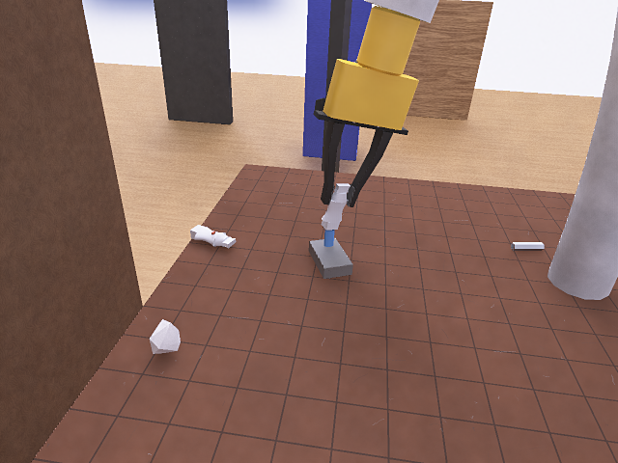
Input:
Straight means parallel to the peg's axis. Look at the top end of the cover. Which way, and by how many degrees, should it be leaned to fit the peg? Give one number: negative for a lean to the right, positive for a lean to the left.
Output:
+12°
